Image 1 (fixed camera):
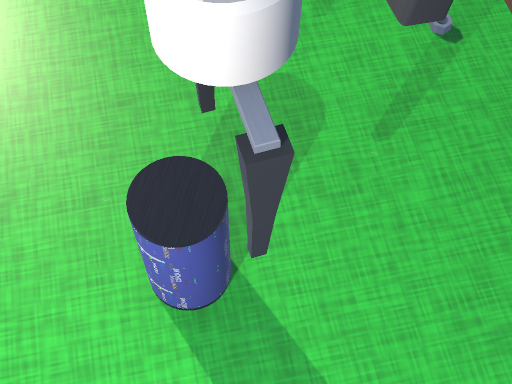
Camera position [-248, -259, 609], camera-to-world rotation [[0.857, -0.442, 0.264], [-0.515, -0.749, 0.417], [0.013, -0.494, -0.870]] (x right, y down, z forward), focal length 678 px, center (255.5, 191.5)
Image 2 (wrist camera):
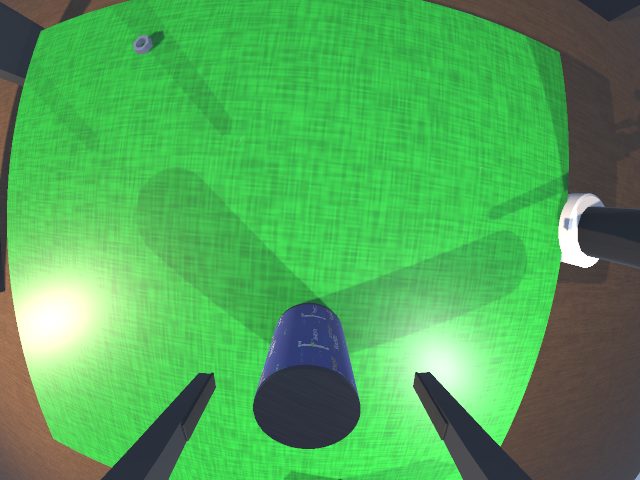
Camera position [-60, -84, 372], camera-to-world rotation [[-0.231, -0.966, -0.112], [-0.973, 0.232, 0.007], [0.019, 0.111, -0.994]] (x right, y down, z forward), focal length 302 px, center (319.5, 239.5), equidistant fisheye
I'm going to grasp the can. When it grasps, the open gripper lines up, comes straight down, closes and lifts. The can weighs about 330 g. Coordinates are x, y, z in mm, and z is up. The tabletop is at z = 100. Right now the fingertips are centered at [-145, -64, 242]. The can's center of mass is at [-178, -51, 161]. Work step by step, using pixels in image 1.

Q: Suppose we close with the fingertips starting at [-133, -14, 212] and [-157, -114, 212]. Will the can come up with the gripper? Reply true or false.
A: Open fingertips: [210, 137] and [254, 266]
Their height above the table: 112 mm
Way in: clear.
The fingers overlap it by 10 mm from their tips.
They meet a corner or a slope.
That's too steep for friction to hold.
Answer: false
